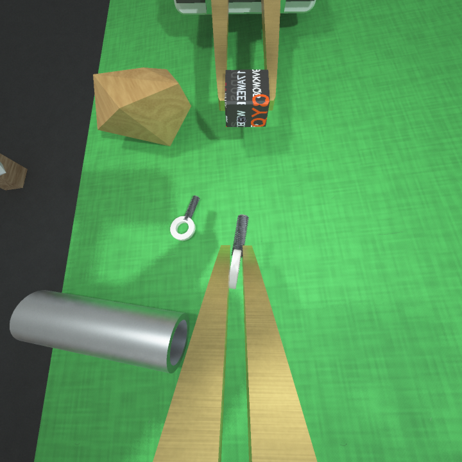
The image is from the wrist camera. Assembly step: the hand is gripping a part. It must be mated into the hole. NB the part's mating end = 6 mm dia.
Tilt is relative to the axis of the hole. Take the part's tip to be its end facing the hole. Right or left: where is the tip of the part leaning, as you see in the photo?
right
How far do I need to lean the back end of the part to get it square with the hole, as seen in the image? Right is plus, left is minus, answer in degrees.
9°
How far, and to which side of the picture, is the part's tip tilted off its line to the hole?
9° to the right
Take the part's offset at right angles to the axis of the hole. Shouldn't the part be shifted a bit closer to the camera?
No
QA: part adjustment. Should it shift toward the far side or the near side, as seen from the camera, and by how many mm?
Far side, 7 mm
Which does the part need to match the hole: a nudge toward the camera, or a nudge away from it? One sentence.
It needs a nudge away from the camera.
